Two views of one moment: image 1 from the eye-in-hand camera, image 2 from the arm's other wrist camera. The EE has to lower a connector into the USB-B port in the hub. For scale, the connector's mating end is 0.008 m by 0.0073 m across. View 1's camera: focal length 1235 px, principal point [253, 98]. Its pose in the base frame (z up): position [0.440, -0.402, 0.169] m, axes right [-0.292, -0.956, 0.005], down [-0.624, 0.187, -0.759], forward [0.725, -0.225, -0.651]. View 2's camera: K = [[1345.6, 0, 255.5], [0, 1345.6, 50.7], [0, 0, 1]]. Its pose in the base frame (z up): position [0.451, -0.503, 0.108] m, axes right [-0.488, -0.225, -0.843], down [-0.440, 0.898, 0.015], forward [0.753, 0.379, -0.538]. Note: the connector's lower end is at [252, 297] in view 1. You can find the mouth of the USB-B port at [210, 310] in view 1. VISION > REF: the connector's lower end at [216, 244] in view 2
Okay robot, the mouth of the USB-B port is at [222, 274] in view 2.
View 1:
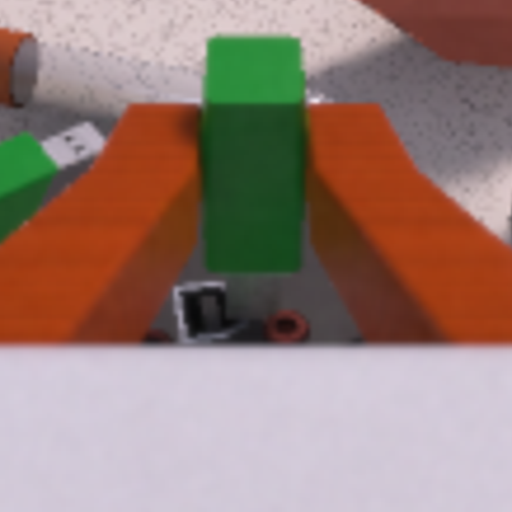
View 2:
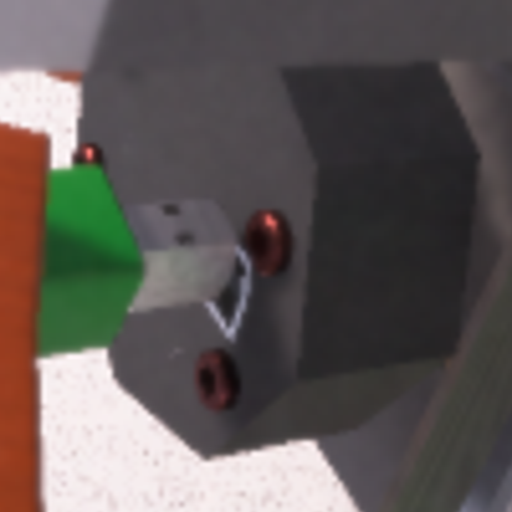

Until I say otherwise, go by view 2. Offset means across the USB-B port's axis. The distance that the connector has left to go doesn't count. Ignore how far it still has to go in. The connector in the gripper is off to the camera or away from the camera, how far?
To the camera, 5 mm.

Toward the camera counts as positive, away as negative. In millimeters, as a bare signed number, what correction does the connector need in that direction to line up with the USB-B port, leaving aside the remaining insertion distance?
-5

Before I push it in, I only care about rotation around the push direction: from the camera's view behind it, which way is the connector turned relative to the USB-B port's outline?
Clockwise

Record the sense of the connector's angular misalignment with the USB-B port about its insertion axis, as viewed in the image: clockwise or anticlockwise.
clockwise

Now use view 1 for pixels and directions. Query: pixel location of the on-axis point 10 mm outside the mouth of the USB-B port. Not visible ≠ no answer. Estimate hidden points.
[209, 261]

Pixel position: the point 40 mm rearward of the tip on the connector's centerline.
[254, 68]

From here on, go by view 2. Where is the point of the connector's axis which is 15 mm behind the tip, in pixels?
[77, 259]

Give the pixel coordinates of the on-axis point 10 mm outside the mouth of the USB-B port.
[135, 285]

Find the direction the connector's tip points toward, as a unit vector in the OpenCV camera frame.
[0.84, -0.02, 0.54]

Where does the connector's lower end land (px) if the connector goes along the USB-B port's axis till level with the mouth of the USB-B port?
[243, 241]

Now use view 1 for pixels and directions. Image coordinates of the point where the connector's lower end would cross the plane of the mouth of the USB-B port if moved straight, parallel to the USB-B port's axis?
[252, 312]
